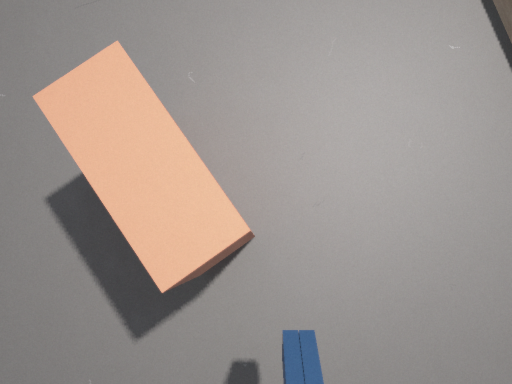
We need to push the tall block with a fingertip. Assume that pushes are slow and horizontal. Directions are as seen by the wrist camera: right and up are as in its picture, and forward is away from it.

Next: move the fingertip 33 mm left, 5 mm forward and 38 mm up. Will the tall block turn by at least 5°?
No.

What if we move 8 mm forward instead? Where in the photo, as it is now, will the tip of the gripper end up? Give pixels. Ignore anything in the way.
[295, 333]

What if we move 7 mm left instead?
[275, 342]
